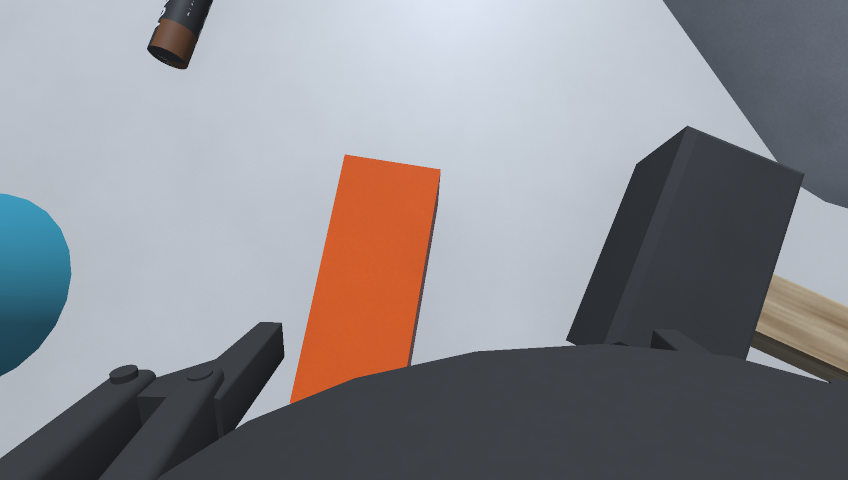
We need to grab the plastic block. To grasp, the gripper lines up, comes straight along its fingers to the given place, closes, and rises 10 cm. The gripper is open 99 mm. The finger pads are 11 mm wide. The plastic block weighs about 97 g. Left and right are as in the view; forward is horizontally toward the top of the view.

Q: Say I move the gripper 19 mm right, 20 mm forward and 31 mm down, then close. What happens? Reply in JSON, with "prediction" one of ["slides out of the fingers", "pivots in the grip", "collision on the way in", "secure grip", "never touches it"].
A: {"prediction": "collision on the way in"}

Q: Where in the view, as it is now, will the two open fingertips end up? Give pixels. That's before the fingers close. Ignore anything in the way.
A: (370, 278) and (649, 282)

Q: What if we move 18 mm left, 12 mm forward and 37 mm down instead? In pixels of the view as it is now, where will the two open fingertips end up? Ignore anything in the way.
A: (271, 302) and (540, 306)

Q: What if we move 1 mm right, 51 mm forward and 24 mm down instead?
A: (320, 189) and (600, 192)
